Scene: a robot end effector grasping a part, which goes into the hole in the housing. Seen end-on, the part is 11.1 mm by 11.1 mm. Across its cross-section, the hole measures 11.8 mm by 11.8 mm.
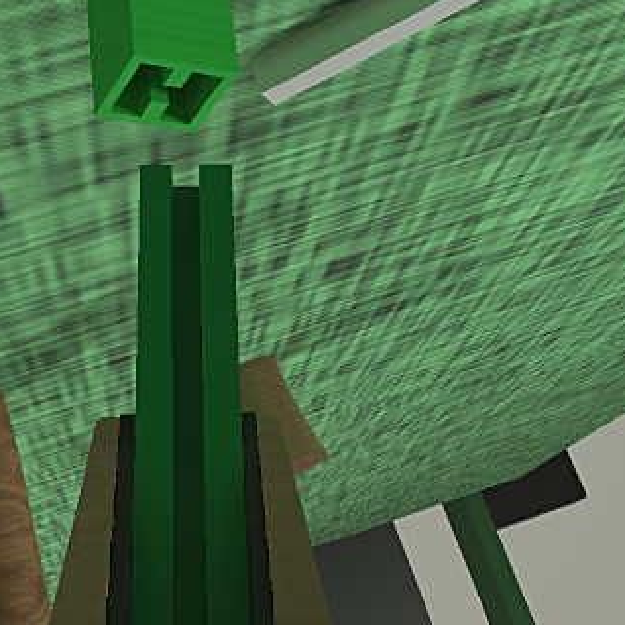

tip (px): [185, 191]
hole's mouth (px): [165, 94]
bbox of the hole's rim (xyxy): [108, 64, 224, 123]
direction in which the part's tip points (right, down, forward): [-0.01, -0.81, 0.58]
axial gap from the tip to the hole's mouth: 16.4 mm
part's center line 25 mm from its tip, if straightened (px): [204, 379]
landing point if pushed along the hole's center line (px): [174, 81]
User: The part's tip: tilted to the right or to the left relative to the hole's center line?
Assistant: right
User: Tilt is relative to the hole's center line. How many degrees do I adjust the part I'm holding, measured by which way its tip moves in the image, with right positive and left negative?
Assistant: -4°
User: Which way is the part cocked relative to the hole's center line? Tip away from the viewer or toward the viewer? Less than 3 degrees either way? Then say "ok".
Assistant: away
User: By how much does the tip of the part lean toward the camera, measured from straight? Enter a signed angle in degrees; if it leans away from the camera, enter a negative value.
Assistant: -11°
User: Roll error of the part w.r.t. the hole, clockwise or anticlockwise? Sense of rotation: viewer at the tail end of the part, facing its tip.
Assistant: anticlockwise
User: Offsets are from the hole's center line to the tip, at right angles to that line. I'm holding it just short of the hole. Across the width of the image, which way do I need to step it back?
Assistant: To the left.
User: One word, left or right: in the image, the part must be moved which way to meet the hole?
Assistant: left
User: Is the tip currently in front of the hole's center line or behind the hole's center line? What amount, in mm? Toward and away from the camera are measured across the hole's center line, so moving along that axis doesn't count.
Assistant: 2.9 mm in front
